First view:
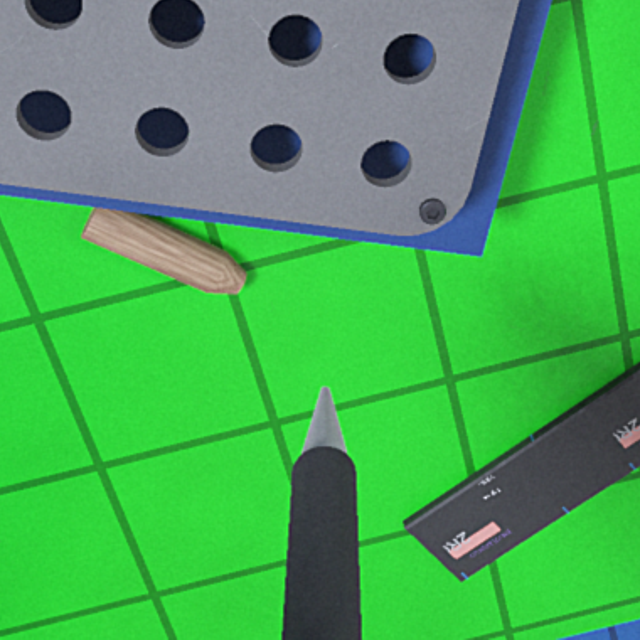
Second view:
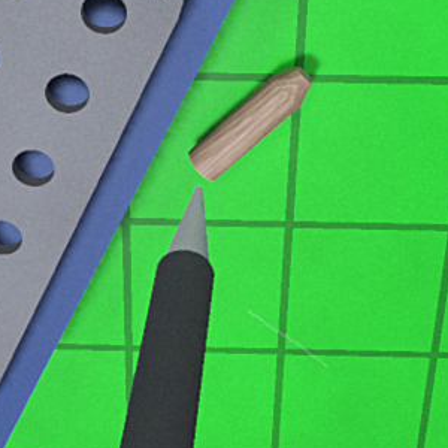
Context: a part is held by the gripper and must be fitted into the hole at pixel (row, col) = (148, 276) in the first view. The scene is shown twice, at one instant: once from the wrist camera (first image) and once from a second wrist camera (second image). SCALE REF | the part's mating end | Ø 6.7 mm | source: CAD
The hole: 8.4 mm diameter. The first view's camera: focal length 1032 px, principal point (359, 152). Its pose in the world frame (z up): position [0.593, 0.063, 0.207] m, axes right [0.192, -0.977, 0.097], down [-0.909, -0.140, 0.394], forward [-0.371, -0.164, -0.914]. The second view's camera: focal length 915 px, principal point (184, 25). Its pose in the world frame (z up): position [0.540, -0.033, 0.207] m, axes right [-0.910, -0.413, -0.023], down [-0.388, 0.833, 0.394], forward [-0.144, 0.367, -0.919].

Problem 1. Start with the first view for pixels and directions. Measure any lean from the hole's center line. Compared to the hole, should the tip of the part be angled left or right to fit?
Left.
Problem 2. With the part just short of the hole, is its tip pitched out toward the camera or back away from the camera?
Back away from the camera
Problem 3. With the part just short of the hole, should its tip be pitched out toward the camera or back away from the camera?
Out toward the camera
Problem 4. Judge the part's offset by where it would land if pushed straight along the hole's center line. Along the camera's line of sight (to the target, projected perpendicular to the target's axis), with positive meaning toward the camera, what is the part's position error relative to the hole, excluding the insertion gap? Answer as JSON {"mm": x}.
{"mm": -24.5}
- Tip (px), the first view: (325, 390)
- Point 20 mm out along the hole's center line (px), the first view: (279, 203)
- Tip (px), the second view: (198, 189)
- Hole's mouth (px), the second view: (67, 93)
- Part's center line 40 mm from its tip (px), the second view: (165, 396)
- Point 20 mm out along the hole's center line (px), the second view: (50, 149)
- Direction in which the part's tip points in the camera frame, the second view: [0.11, -0.44, 0.89]
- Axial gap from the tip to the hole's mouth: 31.1 mm
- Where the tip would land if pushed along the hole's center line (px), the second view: (200, 96)
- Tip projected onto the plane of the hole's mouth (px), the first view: (313, 279)
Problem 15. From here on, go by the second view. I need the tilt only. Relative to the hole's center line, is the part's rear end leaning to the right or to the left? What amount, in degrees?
Left, 5°
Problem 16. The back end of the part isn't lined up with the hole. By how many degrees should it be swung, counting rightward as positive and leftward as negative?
+5°
